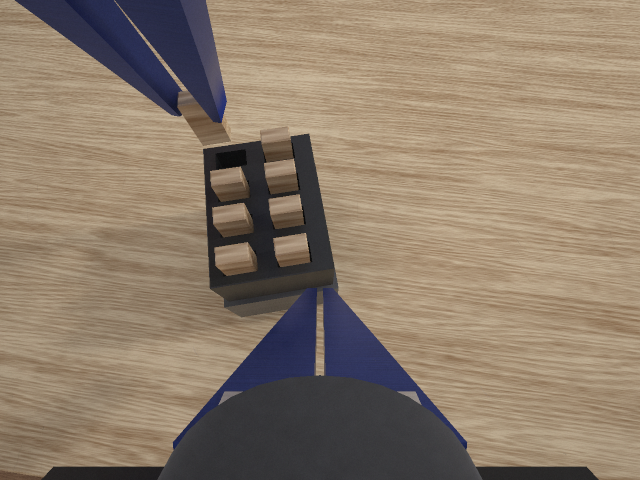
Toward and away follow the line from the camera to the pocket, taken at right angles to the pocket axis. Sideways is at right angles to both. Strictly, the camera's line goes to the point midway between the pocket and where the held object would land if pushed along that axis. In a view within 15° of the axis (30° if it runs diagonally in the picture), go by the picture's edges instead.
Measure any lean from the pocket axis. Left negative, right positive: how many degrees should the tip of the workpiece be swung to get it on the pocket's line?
-3.6°

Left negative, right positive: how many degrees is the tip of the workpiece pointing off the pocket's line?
3.6°

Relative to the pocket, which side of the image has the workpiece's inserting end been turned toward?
Right

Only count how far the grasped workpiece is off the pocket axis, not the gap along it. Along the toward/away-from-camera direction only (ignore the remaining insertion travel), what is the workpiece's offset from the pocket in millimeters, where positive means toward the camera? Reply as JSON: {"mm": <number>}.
{"mm": -11}

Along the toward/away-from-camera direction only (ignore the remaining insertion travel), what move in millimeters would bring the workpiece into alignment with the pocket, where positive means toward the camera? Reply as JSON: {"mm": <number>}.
{"mm": 11}

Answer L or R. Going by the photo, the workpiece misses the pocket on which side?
L

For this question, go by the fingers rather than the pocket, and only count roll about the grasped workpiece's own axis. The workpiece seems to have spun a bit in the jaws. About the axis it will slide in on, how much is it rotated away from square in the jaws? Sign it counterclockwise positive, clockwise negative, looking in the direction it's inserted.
18.6°

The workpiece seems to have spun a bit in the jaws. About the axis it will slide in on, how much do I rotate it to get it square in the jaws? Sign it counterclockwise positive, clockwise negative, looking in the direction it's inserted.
-18.6°
